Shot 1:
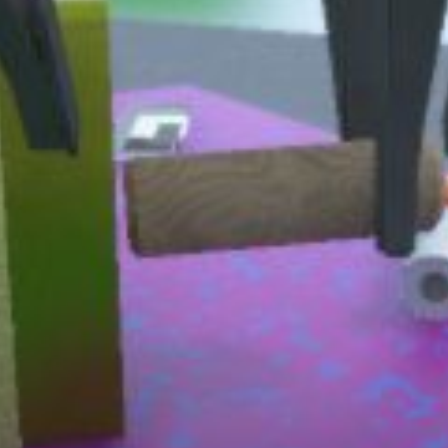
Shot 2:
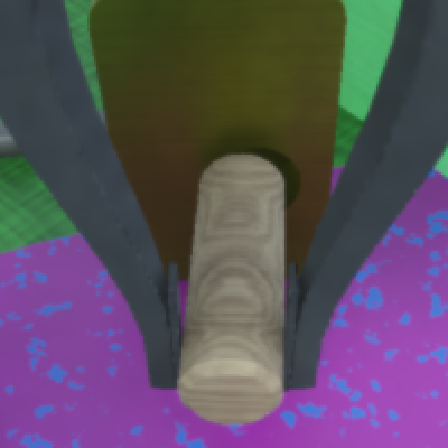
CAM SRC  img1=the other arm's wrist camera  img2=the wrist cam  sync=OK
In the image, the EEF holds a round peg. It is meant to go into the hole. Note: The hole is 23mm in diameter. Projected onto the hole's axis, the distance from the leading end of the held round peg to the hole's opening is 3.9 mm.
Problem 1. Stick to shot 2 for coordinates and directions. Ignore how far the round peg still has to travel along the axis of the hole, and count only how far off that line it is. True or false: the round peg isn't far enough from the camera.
True

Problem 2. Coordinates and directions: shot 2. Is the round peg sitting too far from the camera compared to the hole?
No

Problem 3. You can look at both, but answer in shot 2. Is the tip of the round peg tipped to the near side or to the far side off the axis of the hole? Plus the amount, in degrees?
far side, 2°

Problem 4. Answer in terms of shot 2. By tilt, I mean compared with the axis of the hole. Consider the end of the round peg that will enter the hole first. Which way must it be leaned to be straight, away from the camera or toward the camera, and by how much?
Toward the camera, 2°

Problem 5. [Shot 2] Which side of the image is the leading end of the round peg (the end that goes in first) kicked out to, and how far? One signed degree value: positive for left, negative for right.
-2°

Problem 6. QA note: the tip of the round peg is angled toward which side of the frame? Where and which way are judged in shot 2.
Right

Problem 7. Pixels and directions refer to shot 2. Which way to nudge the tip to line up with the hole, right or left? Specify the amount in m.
right, 0.0035 m

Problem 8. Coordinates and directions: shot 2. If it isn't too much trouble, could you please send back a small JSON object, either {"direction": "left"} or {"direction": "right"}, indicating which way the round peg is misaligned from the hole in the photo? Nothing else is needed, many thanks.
{"direction": "left"}
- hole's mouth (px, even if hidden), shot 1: (106, 221)
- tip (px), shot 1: (125, 209)
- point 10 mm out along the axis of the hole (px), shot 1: (153, 217)
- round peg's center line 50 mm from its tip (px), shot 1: (358, 189)
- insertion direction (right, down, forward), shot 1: [-0.98, 0.05, -0.19]
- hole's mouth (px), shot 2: (256, 184)
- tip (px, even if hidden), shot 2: (242, 184)
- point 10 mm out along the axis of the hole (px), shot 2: (256, 211)
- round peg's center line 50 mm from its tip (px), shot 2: (233, 336)
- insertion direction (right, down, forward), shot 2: [0.00, -0.82, 0.58]
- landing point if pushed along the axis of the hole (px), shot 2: (242, 174)
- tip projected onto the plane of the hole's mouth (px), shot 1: (107, 210)
